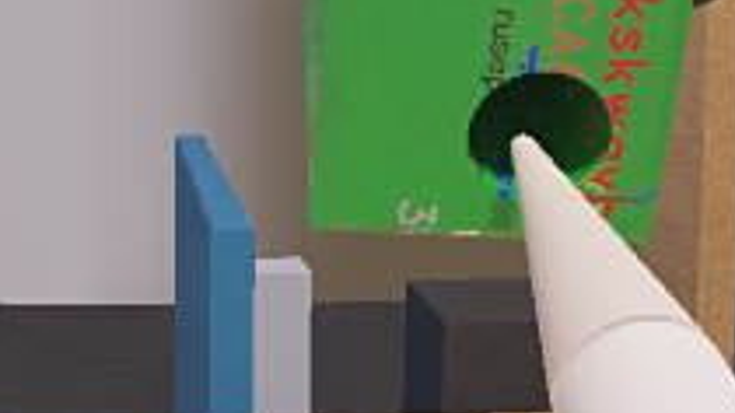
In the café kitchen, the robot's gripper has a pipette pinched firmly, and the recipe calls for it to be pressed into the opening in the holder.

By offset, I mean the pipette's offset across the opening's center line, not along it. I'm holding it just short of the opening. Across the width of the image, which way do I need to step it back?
To the right.
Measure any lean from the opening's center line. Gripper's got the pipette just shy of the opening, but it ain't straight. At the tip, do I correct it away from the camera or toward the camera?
Toward
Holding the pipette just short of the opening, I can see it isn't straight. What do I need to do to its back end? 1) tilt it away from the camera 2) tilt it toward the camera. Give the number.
1
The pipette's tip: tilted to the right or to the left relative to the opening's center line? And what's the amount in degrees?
Left, 3°
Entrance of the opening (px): [539, 138]
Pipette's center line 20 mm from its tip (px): [565, 236]
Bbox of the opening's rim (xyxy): [466, 71, 612, 203]
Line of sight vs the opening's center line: 28°
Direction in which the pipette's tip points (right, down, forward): [0.02, -0.24, 0.97]
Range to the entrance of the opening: 13.1 cm
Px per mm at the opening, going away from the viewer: 10.8
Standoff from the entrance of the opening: 2 mm
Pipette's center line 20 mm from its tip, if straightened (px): [560, 276]
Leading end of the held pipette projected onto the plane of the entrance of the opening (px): [519, 135]
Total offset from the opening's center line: 2 mm
